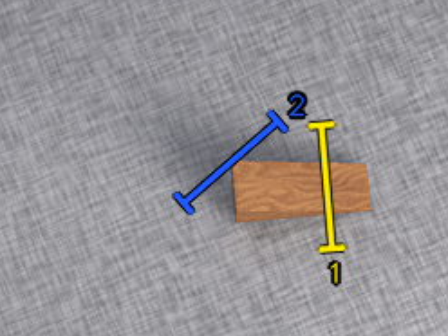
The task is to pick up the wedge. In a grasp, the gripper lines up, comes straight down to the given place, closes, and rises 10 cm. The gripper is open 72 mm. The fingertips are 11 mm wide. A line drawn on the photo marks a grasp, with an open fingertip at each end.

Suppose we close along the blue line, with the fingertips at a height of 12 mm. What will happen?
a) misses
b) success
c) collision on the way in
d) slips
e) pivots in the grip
d
